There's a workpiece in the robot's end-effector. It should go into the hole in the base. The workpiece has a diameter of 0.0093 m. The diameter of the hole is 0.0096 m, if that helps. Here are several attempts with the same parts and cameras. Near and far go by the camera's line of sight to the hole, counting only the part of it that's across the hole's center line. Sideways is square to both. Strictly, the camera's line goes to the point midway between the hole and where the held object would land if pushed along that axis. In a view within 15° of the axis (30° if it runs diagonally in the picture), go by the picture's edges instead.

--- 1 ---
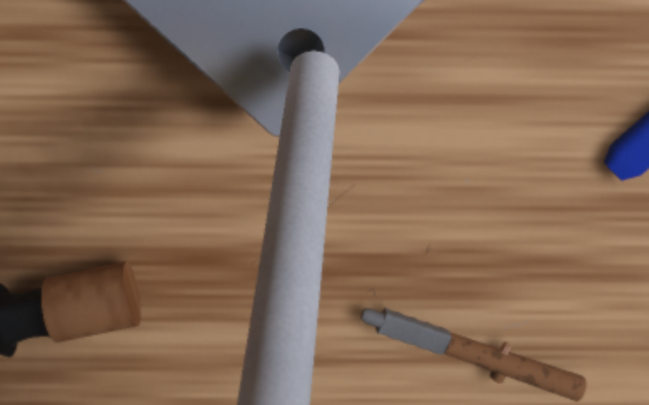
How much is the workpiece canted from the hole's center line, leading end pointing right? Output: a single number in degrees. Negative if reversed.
8

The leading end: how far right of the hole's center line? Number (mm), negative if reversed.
1.9

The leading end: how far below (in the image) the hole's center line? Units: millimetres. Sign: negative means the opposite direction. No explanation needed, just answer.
0.7

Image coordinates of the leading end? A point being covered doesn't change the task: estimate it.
[314, 71]

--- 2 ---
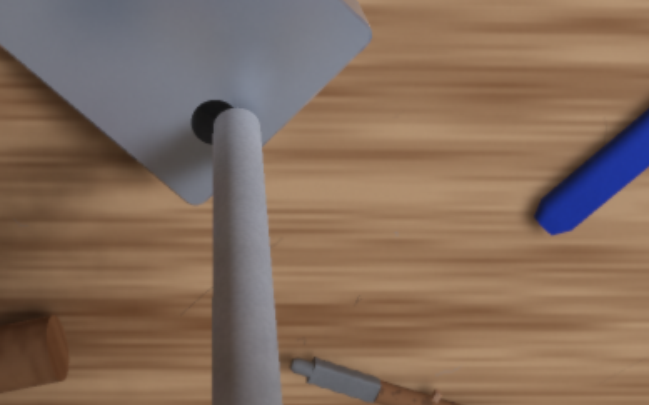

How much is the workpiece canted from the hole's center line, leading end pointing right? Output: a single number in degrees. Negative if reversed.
-2

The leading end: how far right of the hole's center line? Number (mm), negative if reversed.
4.3

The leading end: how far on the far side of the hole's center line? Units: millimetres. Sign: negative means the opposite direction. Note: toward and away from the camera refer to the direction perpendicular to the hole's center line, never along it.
0.6

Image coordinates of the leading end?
[236, 128]

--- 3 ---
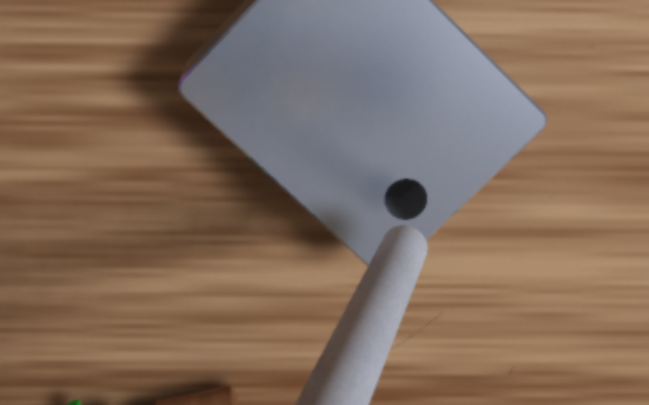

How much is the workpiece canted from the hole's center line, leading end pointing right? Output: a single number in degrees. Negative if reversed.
17

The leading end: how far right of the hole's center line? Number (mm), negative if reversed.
-4.6

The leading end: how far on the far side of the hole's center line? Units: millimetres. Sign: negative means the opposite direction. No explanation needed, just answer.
2.1

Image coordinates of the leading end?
[404, 246]

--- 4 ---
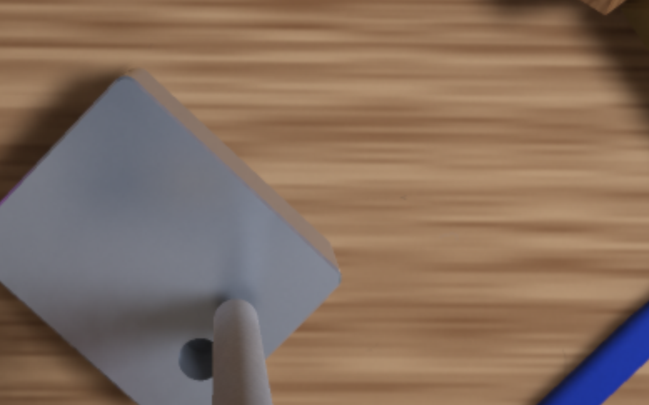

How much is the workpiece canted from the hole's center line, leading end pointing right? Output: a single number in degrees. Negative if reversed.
-1

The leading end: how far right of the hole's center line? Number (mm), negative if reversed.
6.7

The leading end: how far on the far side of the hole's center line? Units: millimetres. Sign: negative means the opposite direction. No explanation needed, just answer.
-11.3

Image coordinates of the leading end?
[235, 320]

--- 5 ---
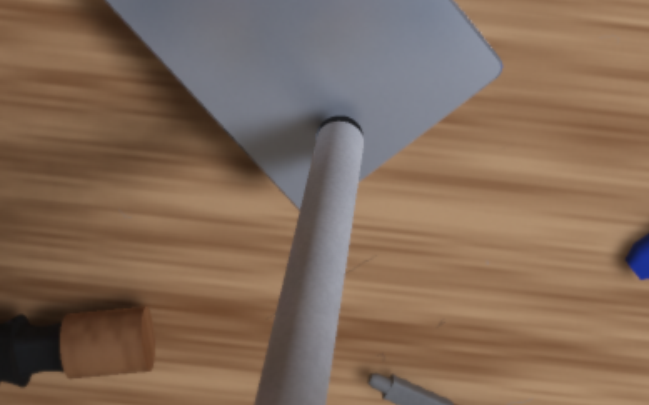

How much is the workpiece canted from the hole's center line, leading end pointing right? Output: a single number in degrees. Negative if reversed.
9

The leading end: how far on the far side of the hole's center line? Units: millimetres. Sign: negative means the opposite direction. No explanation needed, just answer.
-1.3

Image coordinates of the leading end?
[340, 141]

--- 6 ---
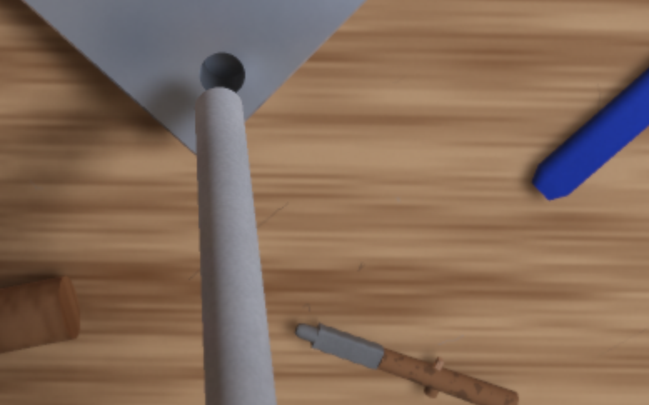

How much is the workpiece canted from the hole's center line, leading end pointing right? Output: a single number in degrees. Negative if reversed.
-5

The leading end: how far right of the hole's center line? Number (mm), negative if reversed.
-0.1

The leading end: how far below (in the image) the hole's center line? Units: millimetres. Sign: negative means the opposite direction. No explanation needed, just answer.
2.9

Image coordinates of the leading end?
[218, 107]

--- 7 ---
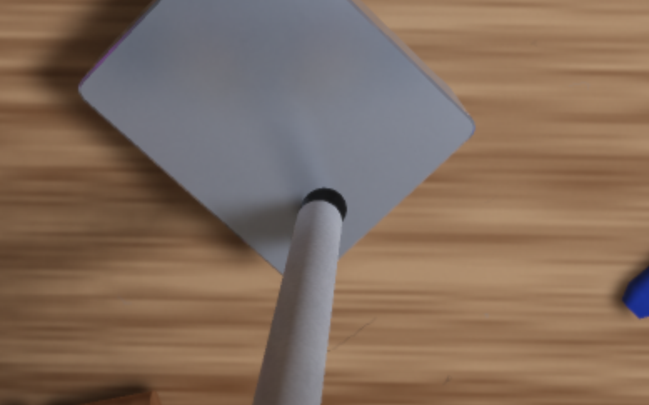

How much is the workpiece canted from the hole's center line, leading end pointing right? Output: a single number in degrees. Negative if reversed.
7

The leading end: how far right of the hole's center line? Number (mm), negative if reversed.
-1.3

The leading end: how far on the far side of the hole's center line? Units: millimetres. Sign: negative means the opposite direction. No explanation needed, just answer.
1.2

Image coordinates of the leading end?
[319, 221]

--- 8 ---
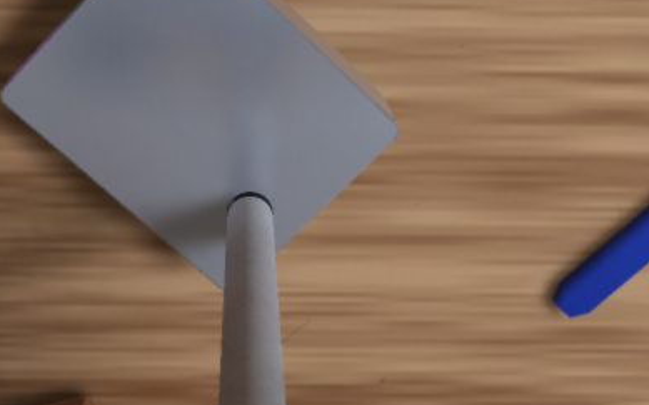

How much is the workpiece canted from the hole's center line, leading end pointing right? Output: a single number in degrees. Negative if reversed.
0

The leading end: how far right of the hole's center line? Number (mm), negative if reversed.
0.0

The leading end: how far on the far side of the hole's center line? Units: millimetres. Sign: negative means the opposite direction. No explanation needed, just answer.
0.0

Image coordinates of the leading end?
[249, 217]
